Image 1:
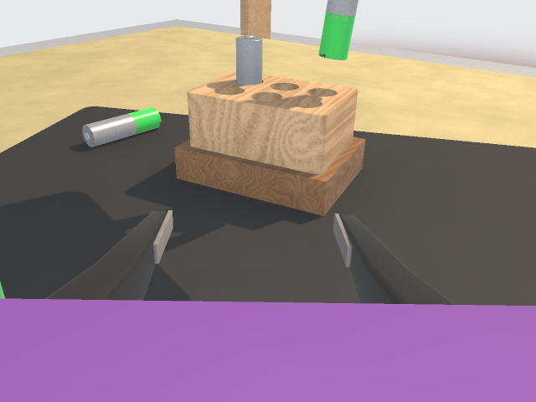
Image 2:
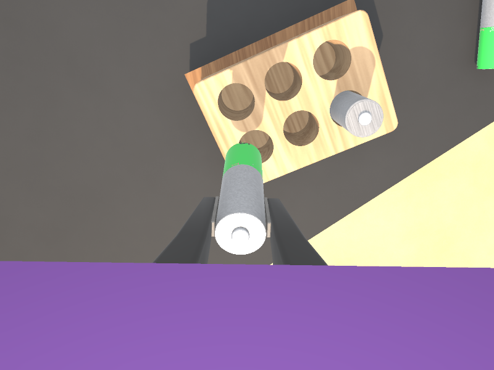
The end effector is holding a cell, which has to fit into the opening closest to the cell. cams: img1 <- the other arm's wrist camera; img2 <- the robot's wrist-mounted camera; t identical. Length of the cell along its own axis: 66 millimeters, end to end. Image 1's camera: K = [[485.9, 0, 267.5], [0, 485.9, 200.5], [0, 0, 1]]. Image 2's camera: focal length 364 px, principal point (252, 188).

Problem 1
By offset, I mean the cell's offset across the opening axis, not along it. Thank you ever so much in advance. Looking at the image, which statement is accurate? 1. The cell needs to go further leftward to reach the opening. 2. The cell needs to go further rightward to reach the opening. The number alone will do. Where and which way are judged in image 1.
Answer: 1

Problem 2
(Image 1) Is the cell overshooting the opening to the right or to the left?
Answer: right

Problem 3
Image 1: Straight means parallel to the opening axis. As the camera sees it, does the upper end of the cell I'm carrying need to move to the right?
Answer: No

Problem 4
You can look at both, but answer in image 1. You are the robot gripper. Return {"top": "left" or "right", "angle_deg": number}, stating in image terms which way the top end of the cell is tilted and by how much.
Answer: {"top": "right", "angle_deg": 6}

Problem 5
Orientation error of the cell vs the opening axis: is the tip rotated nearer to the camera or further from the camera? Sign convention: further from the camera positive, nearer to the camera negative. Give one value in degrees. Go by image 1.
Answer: -5

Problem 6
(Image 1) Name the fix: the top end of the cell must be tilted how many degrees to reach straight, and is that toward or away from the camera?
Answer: 5 degrees toward the camera

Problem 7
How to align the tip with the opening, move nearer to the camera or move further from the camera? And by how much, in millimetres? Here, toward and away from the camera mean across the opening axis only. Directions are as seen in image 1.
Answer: further, 4.8 mm
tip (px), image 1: (332, 57)
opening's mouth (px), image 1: (322, 92)
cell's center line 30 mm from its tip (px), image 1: (341, 7)
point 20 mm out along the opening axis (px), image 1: (324, 61)
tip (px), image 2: (243, 159)
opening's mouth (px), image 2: (255, 147)
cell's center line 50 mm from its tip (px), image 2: (241, 212)
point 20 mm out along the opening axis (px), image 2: (257, 157)
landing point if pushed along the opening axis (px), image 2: (243, 147)
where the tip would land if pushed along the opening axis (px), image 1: (329, 94)
